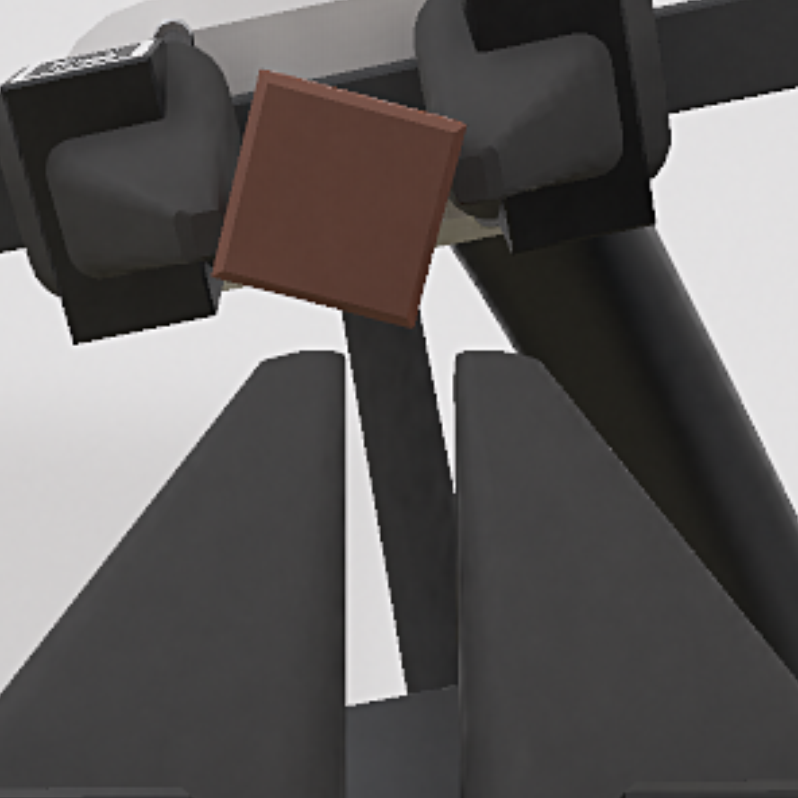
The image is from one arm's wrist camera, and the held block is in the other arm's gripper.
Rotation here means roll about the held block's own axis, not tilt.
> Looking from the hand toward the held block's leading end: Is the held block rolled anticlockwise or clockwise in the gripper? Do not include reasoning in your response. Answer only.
Anticlockwise
